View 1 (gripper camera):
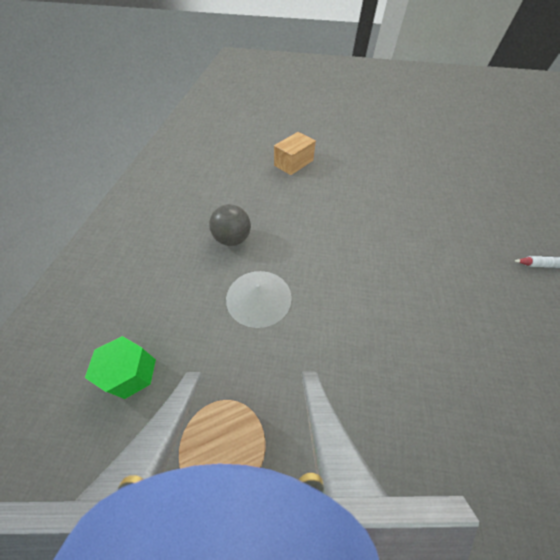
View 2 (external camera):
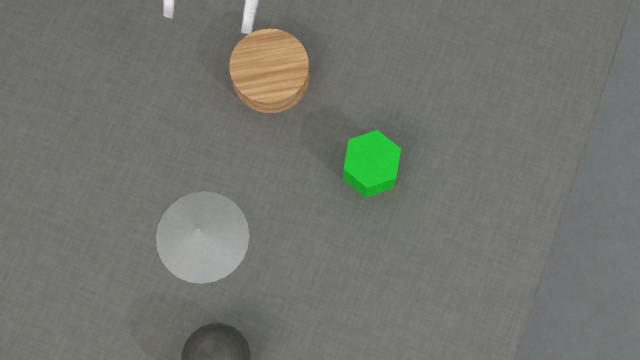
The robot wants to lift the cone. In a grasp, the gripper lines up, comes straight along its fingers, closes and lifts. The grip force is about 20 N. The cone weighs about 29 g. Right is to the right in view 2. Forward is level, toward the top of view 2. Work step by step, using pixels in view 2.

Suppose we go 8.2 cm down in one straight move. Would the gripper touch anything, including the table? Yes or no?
Path of the gripper's tip: [207, 25] to [223, 74]
Height above the table: 12.7 cm to 4.5 cm
Nothing is in the way.
Answer: No
